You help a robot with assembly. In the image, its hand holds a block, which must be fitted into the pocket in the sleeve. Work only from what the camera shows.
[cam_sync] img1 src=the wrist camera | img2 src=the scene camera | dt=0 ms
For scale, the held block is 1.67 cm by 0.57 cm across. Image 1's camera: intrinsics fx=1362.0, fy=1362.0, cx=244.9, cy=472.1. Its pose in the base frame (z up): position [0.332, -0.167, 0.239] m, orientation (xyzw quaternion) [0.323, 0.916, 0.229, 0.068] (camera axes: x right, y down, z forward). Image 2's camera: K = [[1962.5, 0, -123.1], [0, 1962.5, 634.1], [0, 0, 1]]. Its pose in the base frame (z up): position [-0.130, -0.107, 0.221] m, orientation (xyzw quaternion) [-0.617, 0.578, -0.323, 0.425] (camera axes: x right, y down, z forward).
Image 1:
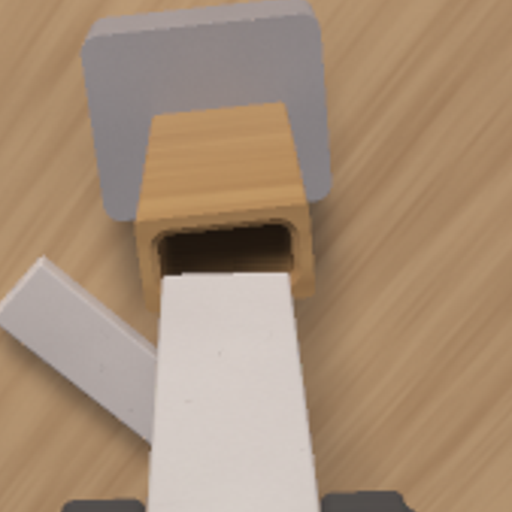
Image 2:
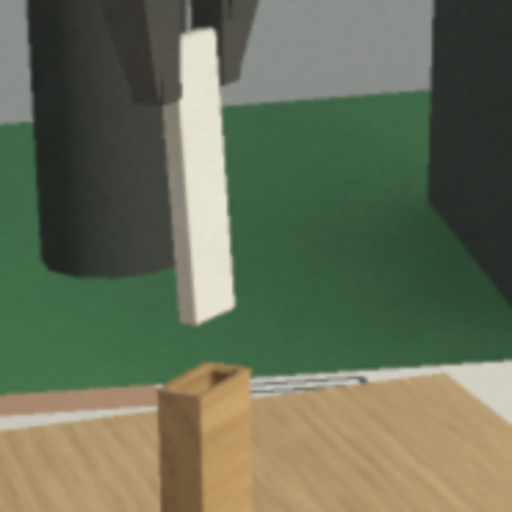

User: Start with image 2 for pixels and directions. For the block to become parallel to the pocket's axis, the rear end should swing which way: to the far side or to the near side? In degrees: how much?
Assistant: Near side, 2°
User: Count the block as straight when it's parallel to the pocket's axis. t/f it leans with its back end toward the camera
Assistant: false
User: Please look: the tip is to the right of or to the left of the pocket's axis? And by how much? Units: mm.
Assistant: Right, 1 mm
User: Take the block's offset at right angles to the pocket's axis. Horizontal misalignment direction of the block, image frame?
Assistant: right
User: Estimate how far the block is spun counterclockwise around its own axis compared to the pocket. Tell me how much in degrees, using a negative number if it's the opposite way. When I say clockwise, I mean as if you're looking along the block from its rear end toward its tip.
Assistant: -4
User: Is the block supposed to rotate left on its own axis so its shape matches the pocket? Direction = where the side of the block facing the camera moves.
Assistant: No
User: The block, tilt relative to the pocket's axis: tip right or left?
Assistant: Right
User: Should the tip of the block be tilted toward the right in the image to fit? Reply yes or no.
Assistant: no
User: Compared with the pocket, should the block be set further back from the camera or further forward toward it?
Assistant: Further back
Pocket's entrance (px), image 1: (226, 259)
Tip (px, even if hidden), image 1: (226, 291)
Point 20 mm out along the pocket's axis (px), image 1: (227, 309)
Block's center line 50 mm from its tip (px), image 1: (232, 491)
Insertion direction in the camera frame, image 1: [-0.02, -0.46, 0.89]
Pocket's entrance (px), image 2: (203, 379)
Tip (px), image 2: (207, 316)
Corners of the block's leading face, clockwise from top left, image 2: (183, 323), (217, 308), (231, 309), (196, 325)
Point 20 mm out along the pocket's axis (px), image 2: (202, 305)
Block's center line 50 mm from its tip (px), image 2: (192, 121)
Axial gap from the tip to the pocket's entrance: 17 mm
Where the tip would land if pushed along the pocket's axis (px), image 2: (208, 379)
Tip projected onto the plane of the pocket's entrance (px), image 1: (224, 250)
